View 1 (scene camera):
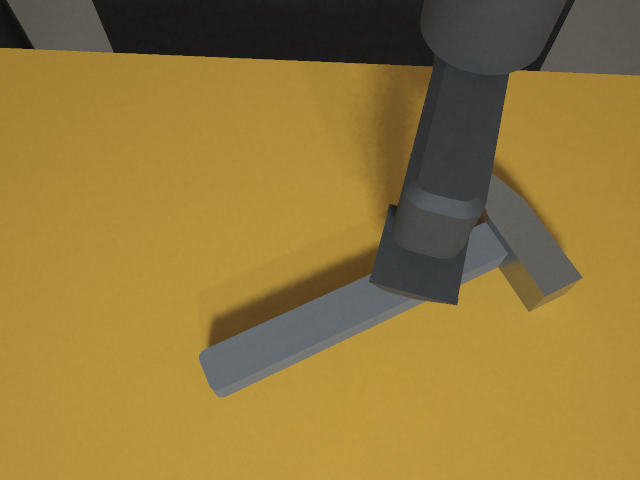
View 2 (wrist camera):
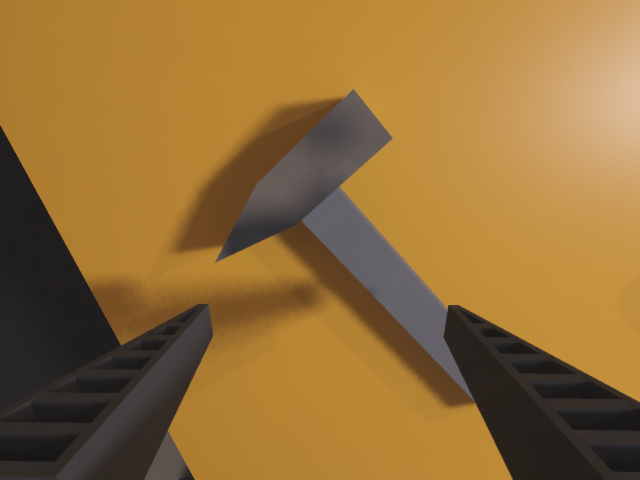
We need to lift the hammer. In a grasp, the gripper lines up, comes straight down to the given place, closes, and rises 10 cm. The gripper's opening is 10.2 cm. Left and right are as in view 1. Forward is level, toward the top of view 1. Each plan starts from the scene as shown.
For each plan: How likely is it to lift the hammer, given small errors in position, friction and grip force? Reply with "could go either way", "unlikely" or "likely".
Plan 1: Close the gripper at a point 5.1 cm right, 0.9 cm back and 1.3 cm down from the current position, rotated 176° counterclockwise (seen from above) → unlikely
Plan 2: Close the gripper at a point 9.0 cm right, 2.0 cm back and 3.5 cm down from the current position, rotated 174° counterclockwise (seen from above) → unlikely
